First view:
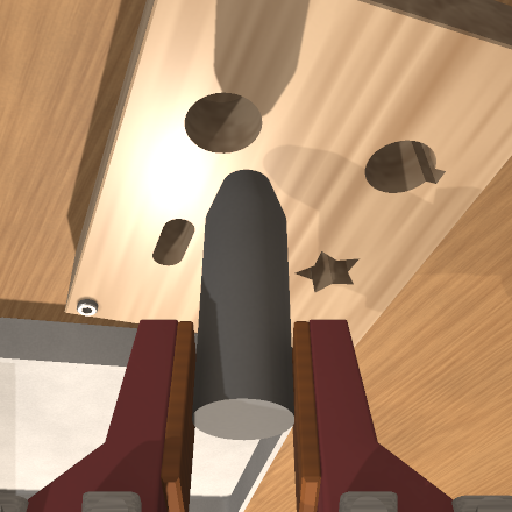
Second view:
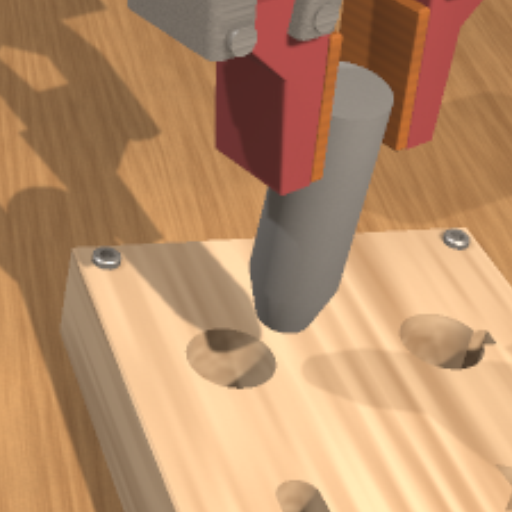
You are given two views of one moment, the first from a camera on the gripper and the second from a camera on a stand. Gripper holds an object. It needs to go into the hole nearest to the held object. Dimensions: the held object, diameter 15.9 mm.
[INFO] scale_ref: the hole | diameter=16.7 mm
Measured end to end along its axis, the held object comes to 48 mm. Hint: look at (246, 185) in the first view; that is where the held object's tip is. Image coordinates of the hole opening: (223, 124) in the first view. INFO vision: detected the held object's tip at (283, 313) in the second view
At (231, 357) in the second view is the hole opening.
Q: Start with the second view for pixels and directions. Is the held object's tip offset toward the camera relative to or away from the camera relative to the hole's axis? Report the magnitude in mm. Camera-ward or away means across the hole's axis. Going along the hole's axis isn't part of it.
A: 0.8 mm toward
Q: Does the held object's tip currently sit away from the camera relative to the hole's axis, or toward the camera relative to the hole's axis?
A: toward
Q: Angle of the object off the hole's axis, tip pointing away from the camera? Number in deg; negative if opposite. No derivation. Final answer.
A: +5
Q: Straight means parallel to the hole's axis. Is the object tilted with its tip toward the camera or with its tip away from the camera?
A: It's tilted 5° with its tip away from the camera.
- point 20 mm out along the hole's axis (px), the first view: (225, 189)
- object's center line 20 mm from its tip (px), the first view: (245, 267)
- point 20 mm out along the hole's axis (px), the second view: (251, 269)
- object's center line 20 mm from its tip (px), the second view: (306, 227)
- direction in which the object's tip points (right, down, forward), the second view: [-0.16, 0.78, 0.60]
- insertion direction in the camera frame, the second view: [-0.16, 0.83, 0.53]
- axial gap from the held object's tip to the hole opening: 13.1 mm
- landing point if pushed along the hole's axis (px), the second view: (269, 370)
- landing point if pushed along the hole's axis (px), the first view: (243, 144)
